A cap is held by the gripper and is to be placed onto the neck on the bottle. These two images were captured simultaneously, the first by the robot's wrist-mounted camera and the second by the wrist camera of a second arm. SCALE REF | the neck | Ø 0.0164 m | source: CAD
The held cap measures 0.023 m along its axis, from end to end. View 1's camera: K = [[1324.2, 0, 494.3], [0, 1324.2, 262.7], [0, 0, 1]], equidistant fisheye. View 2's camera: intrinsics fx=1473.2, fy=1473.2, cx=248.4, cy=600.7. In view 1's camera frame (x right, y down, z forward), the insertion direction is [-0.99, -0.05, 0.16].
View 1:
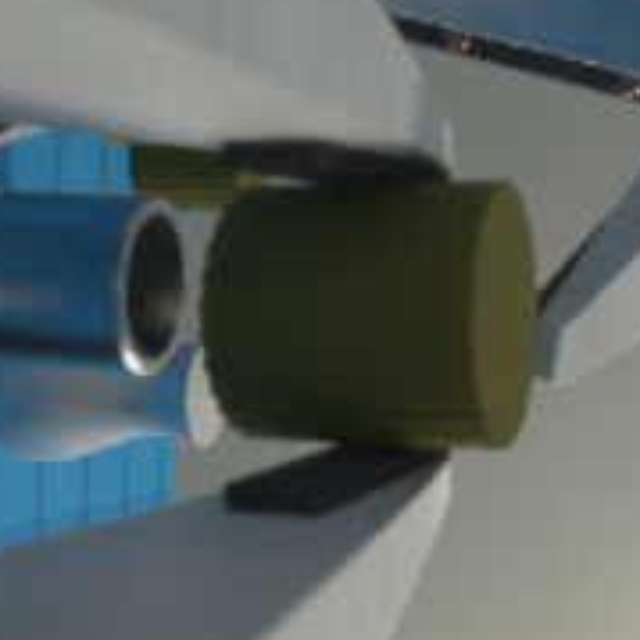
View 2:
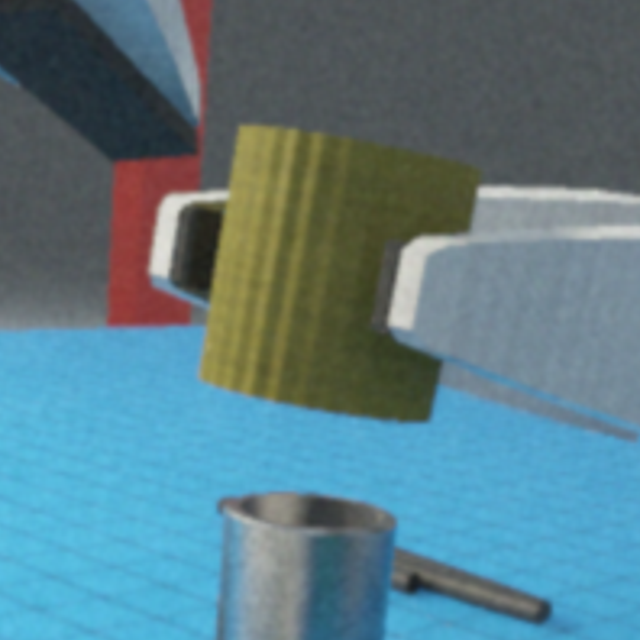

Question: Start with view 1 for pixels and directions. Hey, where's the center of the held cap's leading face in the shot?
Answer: (256, 312)

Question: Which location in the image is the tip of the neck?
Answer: (156, 285)

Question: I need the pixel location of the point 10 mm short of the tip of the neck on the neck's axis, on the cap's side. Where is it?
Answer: (259, 291)

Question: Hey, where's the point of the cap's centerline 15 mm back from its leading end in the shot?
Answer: (420, 314)

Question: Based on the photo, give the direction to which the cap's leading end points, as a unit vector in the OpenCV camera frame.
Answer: [-0.97, 0.00, 0.25]

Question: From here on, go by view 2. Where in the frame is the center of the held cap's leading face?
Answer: (314, 398)

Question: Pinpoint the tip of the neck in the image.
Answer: (311, 510)

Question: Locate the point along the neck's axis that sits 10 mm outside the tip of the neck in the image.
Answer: (320, 404)

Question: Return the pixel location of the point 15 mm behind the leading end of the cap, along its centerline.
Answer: (344, 235)

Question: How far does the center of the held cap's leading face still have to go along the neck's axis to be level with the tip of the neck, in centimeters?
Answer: 1.02 cm

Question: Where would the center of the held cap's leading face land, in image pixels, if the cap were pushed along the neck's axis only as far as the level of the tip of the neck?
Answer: (304, 505)

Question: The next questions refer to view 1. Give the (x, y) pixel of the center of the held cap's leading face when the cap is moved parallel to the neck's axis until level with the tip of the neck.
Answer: (150, 305)

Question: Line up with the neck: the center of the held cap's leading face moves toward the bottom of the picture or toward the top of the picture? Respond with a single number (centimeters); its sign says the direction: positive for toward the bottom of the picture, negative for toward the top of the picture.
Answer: -0.18

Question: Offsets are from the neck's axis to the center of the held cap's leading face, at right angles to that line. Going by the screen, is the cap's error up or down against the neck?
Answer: The error is down on the screen.

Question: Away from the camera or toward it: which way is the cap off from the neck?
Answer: toward

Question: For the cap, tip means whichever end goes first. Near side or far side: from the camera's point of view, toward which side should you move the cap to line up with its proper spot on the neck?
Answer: Far side

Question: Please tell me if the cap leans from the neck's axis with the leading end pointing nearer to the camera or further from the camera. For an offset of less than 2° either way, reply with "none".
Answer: Further

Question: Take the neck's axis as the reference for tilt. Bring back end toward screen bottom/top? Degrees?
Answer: Toward screen bottom, 2°

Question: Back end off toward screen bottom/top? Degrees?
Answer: Toward screen top, 2°
